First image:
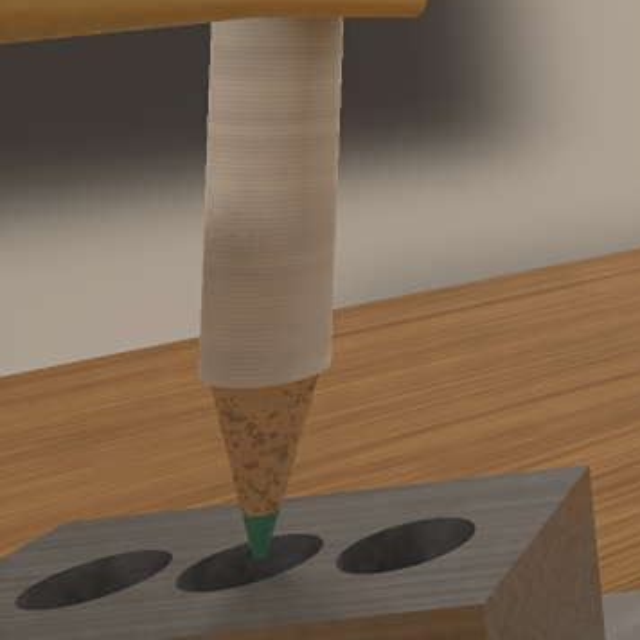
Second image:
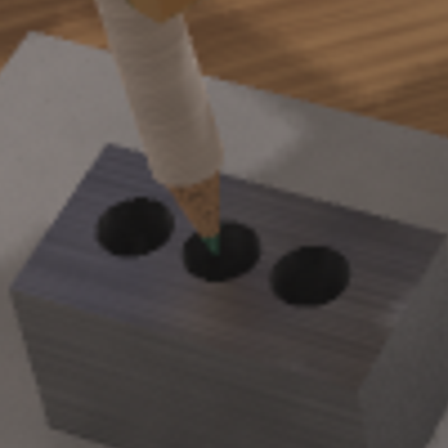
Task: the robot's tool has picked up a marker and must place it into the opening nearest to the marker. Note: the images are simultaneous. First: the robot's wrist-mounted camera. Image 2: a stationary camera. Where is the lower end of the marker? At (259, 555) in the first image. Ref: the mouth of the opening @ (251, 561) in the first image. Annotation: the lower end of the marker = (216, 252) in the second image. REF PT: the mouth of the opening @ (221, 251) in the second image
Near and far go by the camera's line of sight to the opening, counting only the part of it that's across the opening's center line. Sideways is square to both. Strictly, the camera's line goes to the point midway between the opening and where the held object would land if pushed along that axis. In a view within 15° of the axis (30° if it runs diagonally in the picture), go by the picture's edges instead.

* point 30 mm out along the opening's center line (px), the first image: (234, 304)
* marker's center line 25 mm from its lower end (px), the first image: (267, 345)
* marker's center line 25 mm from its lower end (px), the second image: (184, 151)
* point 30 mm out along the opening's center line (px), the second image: (198, 141)
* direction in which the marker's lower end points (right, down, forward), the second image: [0.21, 0.74, 0.64]
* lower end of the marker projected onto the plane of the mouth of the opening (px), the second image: (217, 253)
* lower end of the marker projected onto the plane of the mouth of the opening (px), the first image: (259, 558)
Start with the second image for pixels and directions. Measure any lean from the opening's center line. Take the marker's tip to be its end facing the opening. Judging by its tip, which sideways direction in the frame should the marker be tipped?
Left
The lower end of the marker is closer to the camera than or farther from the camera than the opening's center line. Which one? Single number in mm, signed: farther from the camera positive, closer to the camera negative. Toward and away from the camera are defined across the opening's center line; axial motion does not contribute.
0
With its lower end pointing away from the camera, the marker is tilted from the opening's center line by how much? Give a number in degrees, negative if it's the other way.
-8
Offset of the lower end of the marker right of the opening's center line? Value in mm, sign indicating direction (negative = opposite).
-1
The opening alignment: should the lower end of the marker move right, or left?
right
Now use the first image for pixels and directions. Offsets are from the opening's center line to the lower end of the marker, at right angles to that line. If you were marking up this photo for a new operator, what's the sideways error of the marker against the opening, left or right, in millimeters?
Right, 1 mm
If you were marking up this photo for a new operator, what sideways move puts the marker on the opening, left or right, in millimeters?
Left, 1 mm
